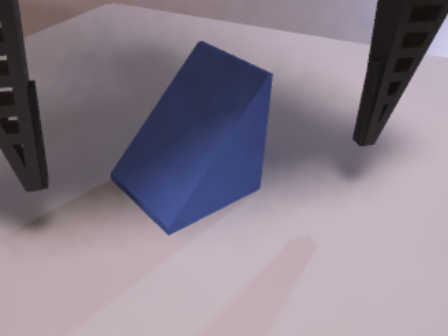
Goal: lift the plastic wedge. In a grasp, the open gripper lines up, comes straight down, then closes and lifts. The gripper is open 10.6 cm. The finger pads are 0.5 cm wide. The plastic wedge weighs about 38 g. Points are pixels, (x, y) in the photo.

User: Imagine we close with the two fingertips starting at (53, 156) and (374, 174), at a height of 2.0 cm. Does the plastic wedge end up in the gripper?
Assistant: No.
